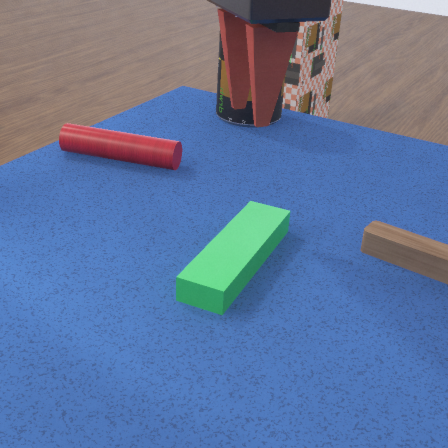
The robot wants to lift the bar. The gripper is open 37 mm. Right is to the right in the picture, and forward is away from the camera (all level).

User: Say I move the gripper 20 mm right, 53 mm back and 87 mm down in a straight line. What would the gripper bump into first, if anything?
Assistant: The bar
